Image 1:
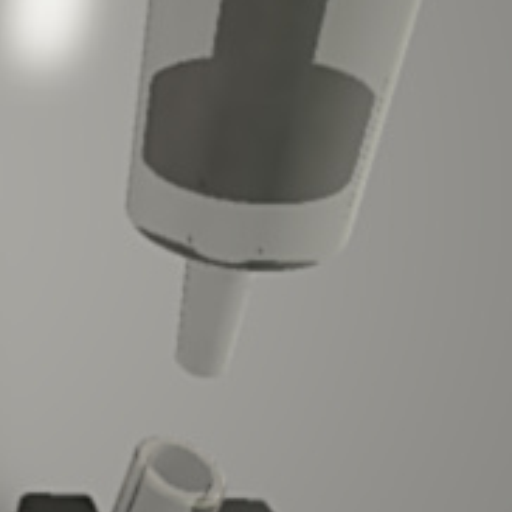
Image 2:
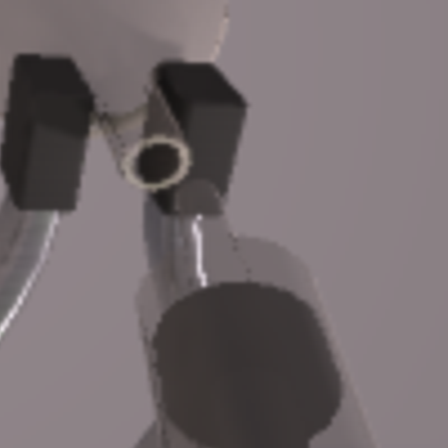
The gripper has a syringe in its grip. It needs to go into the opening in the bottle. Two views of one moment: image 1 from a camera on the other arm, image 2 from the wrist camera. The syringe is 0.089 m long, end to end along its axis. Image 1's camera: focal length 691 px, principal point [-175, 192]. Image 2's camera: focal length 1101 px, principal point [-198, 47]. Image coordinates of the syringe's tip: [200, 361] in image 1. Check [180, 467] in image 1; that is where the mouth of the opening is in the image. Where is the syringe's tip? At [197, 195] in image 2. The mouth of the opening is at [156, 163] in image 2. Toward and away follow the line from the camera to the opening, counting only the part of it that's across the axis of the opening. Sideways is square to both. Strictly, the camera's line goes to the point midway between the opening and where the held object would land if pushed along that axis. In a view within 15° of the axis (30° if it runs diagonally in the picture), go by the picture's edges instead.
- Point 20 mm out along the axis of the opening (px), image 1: [250, 304]
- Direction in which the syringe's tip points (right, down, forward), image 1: [0.12, 0.87, 0.49]
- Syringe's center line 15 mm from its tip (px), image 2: [223, 293]
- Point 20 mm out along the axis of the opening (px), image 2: [214, 284]
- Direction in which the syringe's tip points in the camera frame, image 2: [0.14, -0.49, 0.86]
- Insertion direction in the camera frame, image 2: [-0.01, -0.51, 0.86]
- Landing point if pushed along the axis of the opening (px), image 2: [167, 138]
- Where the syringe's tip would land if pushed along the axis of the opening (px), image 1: [169, 438]

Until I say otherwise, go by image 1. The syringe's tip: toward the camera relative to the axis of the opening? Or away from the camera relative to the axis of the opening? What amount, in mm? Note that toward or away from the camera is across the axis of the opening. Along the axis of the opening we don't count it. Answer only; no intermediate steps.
Away, 3.1 mm

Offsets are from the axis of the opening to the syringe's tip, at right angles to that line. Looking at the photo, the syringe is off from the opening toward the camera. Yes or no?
No

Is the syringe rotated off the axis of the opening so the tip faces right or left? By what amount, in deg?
Right, 7°

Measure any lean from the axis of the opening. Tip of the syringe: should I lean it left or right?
Left.

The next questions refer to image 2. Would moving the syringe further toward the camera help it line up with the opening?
No
